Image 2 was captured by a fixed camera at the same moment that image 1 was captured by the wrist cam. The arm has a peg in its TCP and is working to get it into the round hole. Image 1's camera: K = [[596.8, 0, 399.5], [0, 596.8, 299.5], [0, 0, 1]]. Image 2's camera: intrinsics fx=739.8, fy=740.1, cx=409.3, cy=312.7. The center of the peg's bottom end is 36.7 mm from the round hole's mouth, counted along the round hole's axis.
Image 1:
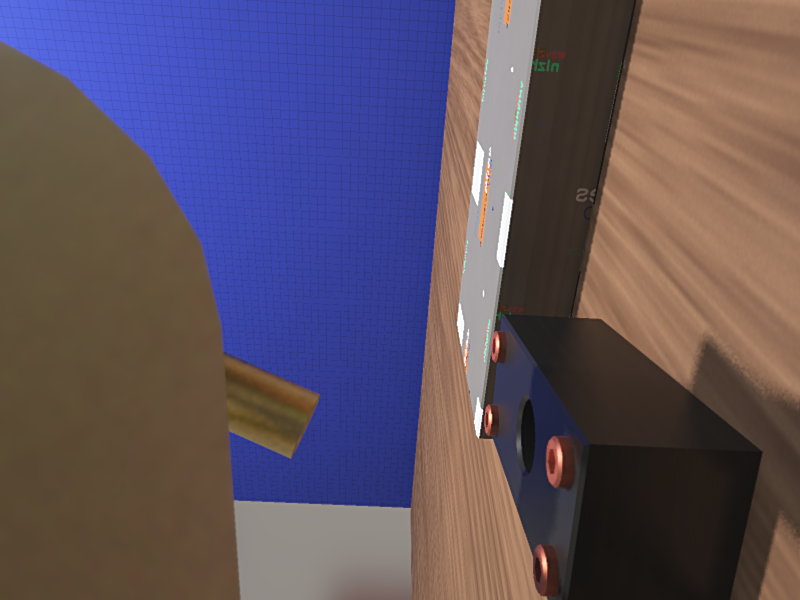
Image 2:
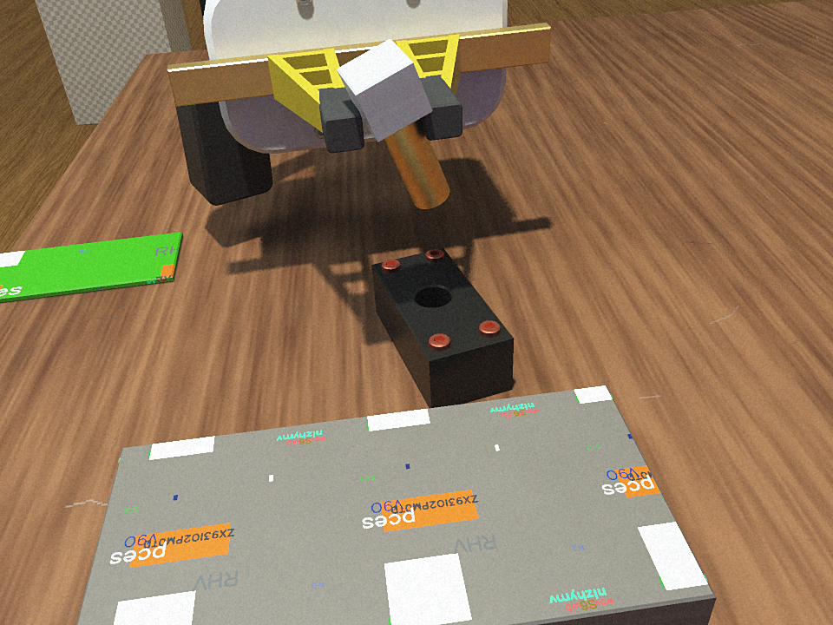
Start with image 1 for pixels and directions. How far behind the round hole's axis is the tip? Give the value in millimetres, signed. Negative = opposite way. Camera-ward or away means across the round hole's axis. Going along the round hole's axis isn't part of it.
1.2

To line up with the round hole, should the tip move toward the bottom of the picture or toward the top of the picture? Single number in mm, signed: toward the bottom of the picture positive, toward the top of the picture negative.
-0.1

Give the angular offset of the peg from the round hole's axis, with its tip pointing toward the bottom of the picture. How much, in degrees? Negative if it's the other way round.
21

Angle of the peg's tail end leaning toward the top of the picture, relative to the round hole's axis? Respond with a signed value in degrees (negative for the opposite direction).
21
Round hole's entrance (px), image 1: (525, 435)
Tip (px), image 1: (305, 426)
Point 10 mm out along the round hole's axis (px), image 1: (465, 432)
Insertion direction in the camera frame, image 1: [1.00, 0.05, 0.02]
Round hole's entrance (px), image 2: (433, 295)
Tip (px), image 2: (431, 195)
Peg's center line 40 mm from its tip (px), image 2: (381, 82)
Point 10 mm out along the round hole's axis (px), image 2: (431, 270)
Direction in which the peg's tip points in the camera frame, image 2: [0.35, 0.61, 0.71]
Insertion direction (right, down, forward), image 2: [0.06, 0.81, 0.59]
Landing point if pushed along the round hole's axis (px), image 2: (435, 297)
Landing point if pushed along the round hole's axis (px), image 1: (523, 435)

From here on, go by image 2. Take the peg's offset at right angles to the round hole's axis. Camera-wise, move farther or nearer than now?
Farther

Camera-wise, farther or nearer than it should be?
Nearer
